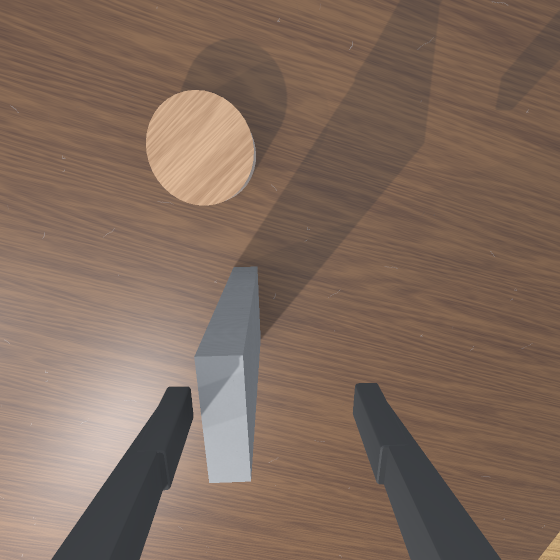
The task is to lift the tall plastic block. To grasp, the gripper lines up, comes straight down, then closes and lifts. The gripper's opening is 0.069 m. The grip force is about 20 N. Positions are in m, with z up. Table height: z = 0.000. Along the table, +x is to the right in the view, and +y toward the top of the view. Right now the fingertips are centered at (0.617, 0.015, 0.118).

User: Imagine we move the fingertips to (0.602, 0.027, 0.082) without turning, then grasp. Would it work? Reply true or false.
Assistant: true
